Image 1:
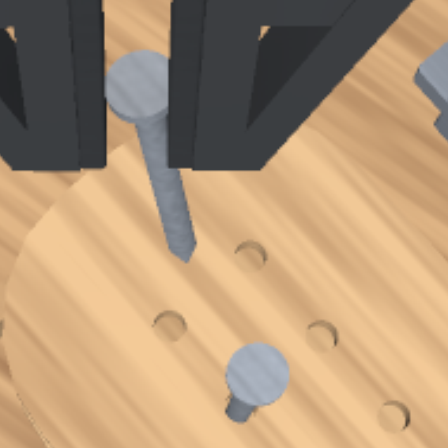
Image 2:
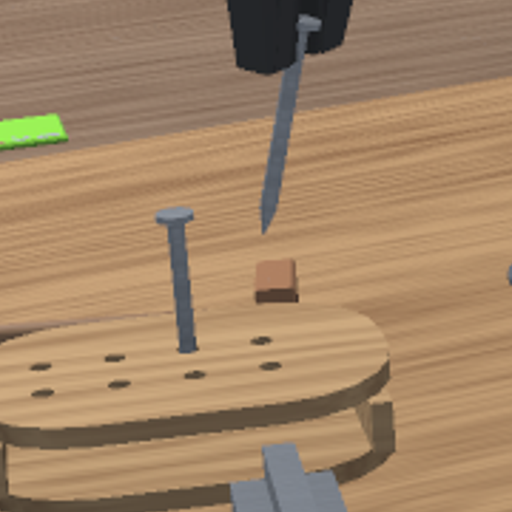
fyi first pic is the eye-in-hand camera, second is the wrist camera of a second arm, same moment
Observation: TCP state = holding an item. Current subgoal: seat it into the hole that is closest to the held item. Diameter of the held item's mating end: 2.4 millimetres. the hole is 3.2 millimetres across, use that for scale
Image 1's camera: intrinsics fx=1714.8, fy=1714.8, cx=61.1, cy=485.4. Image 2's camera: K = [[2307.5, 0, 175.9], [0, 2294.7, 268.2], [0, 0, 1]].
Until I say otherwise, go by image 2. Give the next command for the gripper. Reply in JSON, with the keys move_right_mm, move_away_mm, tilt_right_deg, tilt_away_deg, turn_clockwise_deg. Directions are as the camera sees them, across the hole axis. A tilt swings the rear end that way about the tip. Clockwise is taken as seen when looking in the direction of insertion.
{"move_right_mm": -1.6, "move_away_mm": 2.4, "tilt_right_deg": -14, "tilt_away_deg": 0, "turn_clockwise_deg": 0}
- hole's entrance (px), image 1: (169, 326)
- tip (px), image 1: (186, 261)
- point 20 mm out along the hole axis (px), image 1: (176, 283)
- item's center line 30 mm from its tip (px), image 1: (142, 89)
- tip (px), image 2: (263, 233)
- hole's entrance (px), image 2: (261, 340)
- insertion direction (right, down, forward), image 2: [0.10, 0.95, 0.31]
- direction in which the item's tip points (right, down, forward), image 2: [-0.15, 0.94, 0.31]
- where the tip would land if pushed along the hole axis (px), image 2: (273, 345)
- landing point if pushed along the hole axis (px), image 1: (179, 298)
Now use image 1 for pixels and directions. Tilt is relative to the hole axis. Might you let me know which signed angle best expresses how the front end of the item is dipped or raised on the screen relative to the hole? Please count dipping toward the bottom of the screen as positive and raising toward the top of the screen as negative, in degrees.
+12°
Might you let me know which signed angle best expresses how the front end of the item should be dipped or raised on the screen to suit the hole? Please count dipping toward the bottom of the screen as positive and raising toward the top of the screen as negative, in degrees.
-12°
